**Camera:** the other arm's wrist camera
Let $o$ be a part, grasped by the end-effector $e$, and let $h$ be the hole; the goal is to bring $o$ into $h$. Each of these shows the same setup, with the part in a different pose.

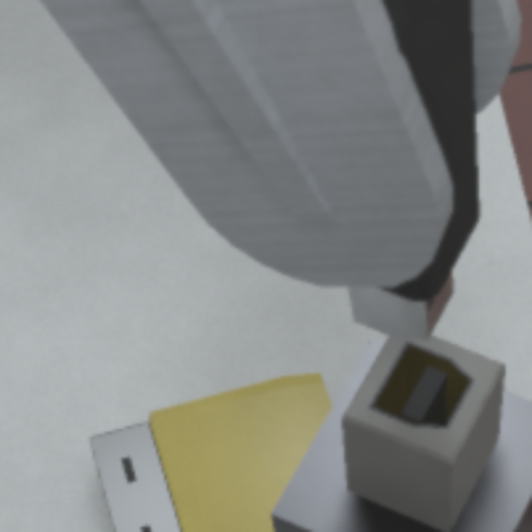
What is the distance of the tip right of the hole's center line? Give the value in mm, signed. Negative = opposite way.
-1.7
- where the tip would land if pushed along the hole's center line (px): [407, 382]

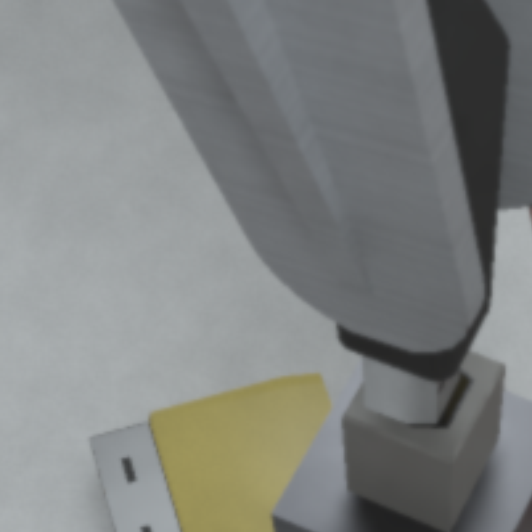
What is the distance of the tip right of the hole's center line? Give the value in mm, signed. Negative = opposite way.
-1.0
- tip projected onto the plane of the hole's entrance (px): [414, 405]

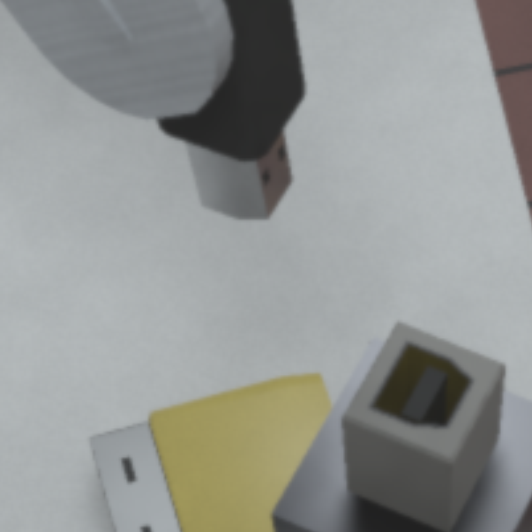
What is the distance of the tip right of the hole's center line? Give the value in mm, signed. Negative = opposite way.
-16.6
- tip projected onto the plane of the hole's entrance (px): [254, 222]

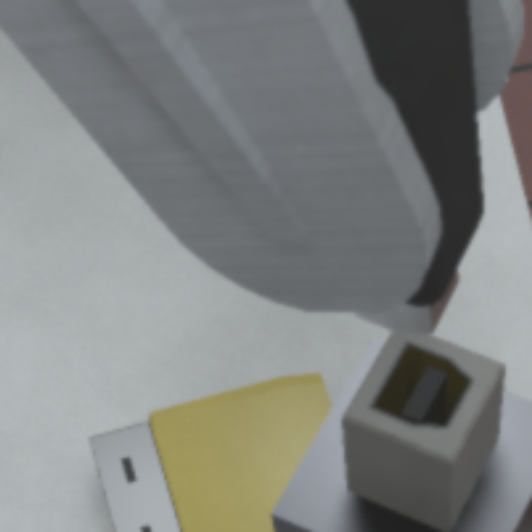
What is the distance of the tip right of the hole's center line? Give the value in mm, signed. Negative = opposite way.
-1.4
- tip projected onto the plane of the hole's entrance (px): [410, 416]

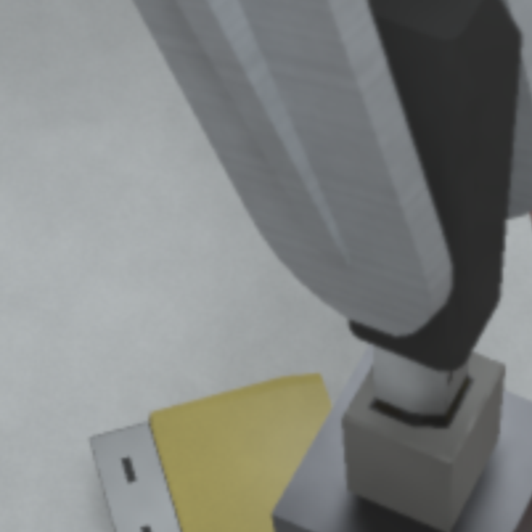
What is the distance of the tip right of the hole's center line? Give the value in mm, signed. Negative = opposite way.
-0.1
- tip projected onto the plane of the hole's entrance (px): [423, 390]

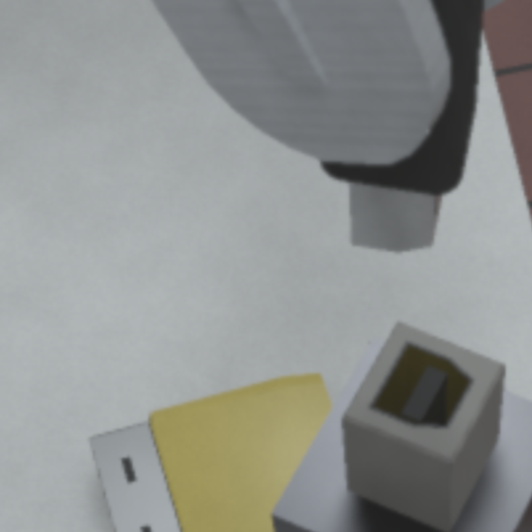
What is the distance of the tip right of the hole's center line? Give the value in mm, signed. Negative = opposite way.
-2.5
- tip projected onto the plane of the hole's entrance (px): [400, 349]

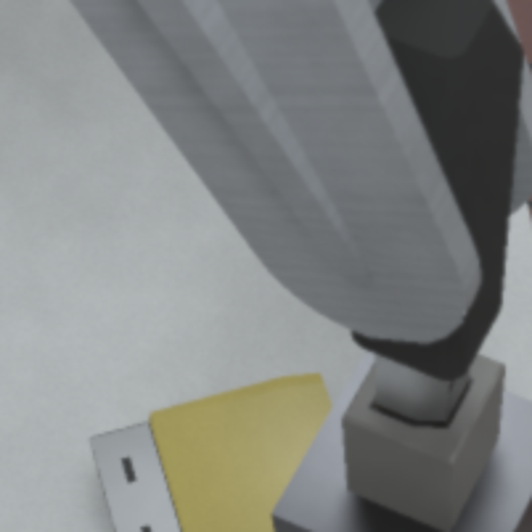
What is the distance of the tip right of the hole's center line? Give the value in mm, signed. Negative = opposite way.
+0.1
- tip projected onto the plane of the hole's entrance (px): [425, 389]

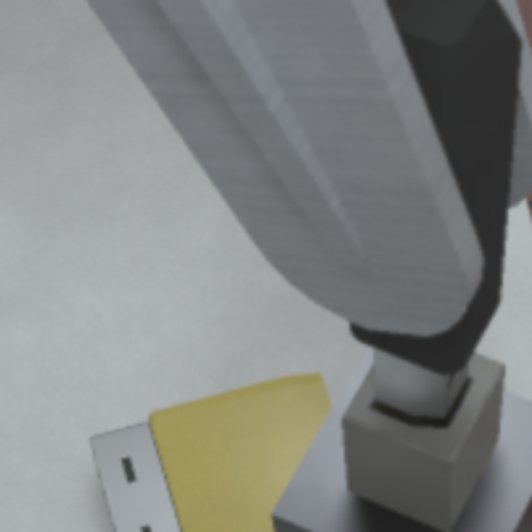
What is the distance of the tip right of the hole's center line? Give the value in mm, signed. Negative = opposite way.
0.0
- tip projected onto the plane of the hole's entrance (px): [424, 389]
